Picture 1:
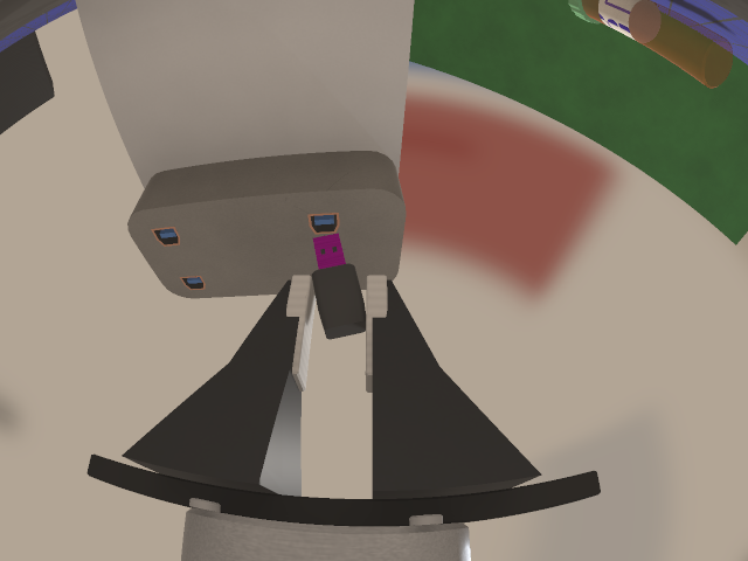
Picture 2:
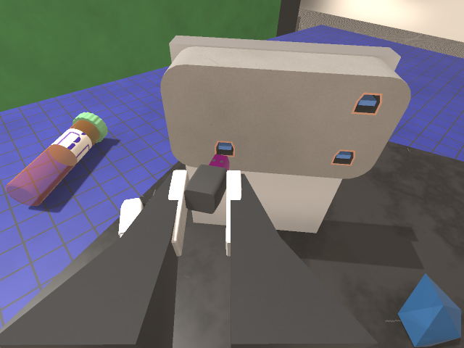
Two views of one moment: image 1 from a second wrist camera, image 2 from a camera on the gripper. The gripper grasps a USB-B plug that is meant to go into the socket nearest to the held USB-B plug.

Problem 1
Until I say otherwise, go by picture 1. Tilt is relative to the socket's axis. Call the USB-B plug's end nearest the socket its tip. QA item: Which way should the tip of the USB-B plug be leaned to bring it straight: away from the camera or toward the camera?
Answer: The tip should be leaned 8.4° away from the camera.

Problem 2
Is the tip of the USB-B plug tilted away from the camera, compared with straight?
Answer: No

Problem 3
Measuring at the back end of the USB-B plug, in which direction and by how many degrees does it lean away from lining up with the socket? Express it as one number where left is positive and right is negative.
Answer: -10.0°

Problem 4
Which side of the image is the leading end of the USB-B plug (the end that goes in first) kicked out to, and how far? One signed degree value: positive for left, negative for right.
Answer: 10.0°

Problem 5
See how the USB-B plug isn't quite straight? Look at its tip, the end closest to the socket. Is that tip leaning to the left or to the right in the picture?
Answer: Left

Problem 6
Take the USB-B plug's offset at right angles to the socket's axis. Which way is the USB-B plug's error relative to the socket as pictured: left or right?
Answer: Right

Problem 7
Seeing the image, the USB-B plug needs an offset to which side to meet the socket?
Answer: The left

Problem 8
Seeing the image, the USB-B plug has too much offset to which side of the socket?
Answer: The right
